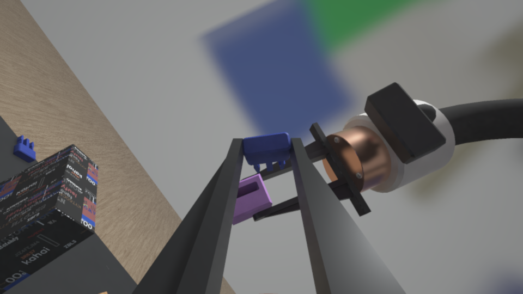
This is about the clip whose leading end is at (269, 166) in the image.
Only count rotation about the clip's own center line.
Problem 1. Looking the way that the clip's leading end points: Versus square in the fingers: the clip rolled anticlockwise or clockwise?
anticlockwise

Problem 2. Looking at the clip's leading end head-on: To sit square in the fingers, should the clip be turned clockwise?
no

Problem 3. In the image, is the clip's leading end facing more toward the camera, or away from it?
away

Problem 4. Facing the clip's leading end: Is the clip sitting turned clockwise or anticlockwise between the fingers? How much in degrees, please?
7° clockwise
